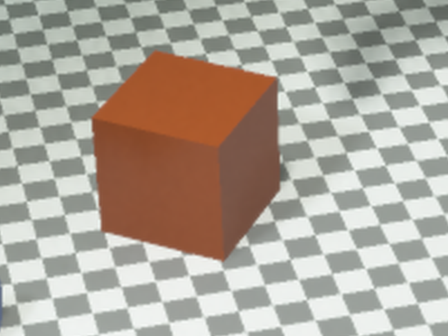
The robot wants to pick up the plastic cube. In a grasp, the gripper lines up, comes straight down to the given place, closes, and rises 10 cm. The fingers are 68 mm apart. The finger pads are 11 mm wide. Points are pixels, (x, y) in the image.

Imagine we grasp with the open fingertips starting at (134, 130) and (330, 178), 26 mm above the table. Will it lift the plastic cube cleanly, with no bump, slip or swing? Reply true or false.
false
